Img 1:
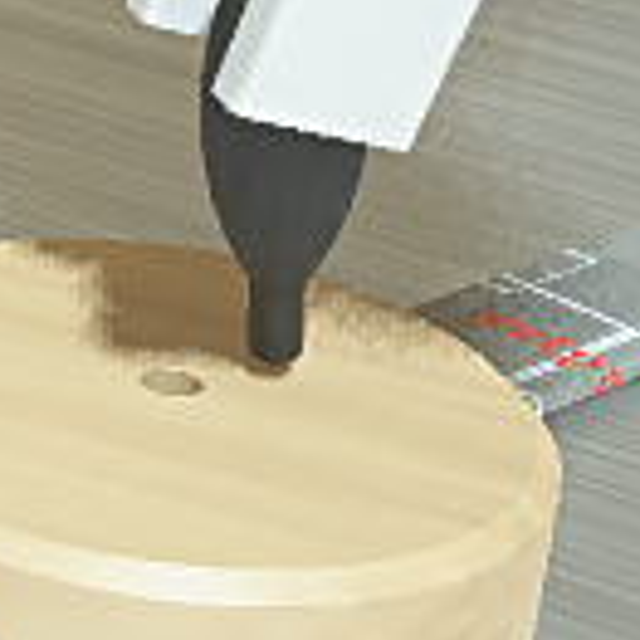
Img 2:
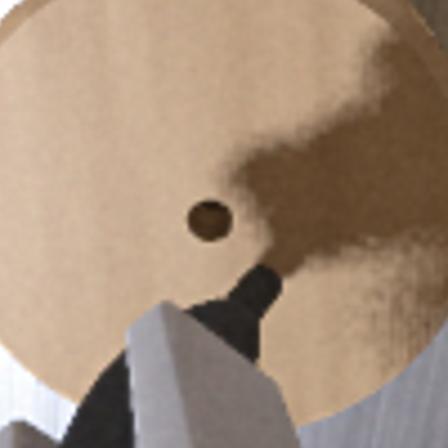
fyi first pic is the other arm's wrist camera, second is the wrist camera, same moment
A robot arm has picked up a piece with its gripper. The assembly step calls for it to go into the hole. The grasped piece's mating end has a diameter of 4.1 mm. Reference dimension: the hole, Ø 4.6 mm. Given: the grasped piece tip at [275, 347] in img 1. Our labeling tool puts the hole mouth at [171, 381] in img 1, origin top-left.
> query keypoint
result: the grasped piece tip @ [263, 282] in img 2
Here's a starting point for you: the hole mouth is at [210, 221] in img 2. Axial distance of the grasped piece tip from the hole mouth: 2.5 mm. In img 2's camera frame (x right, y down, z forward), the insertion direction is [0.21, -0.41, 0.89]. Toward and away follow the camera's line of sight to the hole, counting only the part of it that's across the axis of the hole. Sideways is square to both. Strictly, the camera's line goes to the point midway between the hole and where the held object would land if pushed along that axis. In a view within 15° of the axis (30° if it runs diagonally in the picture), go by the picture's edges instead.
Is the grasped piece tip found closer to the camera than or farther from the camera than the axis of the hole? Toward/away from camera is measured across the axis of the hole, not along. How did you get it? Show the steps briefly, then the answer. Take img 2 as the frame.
Img 2: tip at [263, 282], hole at [210, 221]
Img 1: tip at [275, 347], hole at [171, 381]
Let g be the gap along the axis, d the offset away from img 2's camera, and s the offset to the right in img 2
s ≈ 5.7 mm
In img 2 it looks 5.5 mm out along the axis: 0.39 g + 0.92 d - 0.06 s = 5.5
In img 1 it looks 3.7 mm out along the axis: 0.9 g - 0.16 d + 0.42 s = 3.7
Solving: g = 2.4 mm, d = 5.3 mm
Final answer: farther
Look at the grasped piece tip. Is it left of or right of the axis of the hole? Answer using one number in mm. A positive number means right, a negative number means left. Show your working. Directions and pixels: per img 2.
Tip at [263, 282], hole at [210, 221]
Gap along the axis ≈ 2.5 mm
Pushed straight in, it lands at [263, 271]
Its miss has a component of 56.3 px right
Scale that way ≈ 9.96 px/mm
Offset = 56.3 / 9.96 = 5.7 mm
Final answer: +5.7
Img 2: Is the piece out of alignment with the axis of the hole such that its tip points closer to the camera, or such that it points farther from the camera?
closer
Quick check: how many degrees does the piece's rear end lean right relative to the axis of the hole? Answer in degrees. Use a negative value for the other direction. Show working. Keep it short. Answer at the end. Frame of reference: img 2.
Tip at [263, 282]
20 mm back along its center line: [183, 384]
If it were straight, that would be at [263, 389]
The difference has a component of 80.0 px left
At about 12.04 px/mm, that's 80.0 / 12.04 = 6.6 mm
Its rear end leans asin(6.6 / 20) = 19° that way, so its tip points right
Final answer: -19
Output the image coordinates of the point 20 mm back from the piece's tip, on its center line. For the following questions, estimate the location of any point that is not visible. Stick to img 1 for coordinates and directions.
[283, 149]
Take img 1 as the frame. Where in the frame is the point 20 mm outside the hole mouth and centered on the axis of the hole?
[203, 139]
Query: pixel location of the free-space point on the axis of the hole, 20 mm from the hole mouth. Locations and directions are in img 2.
[199, 313]
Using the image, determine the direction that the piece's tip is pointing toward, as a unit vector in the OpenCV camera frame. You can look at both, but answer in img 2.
[0.52, -0.41, 0.75]
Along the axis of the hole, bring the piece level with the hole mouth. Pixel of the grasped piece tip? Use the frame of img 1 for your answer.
[270, 376]
